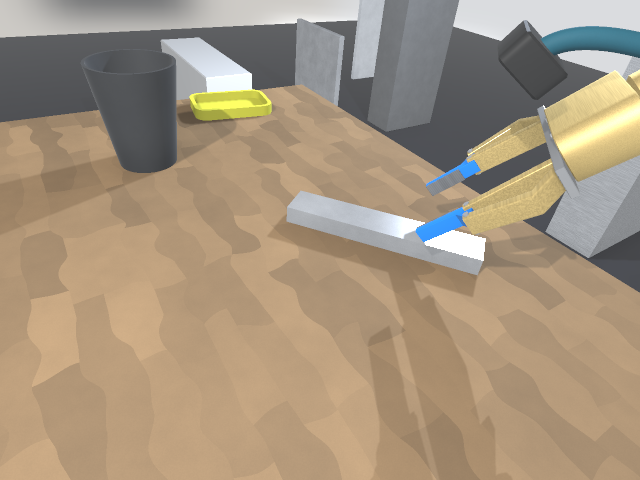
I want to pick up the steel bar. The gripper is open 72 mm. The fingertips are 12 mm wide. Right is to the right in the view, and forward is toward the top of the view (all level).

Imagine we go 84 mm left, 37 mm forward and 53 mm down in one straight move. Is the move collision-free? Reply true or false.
false
